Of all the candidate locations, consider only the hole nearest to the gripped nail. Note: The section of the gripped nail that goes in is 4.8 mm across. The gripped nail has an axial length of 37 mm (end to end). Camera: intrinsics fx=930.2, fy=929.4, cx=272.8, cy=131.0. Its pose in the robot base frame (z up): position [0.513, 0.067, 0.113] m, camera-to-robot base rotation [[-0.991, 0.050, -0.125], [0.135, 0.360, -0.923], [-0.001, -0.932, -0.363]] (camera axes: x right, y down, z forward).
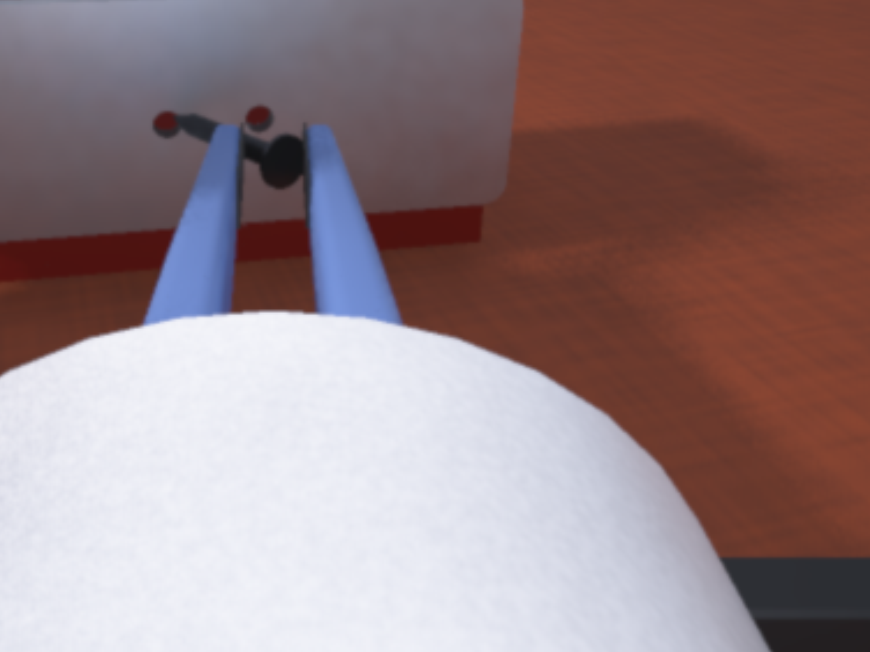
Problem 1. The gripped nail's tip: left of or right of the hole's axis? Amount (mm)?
1.7 mm right

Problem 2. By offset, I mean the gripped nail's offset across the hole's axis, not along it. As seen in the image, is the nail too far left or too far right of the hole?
Too far right

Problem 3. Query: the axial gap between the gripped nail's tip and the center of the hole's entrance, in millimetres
1.3

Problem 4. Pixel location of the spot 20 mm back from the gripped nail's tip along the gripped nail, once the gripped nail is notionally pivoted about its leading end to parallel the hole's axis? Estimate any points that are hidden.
(181, 152)

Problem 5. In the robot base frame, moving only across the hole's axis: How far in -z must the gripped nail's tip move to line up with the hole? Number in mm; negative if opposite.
2.1

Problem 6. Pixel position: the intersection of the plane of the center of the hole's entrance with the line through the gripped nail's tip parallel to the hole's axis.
(173, 114)

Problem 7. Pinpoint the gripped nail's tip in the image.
(174, 117)

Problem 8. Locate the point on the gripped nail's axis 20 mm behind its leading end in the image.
(229, 139)

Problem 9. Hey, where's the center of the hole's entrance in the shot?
(167, 124)

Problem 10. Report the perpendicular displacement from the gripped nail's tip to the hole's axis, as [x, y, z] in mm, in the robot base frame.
[1.4, 0.0, -2.1]

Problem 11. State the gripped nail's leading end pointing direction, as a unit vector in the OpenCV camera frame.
[-0.63, -0.23, 0.74]

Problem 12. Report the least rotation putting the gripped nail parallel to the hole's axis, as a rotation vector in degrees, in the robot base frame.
[-3, 0, -29]

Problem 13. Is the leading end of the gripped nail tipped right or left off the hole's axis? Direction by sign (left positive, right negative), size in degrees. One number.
29.3

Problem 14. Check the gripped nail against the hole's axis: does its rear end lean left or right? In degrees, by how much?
29.3° right

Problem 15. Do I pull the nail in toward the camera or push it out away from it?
Push it out away from the camera, 1.9 mm.

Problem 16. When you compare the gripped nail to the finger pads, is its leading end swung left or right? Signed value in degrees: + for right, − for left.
-38.7
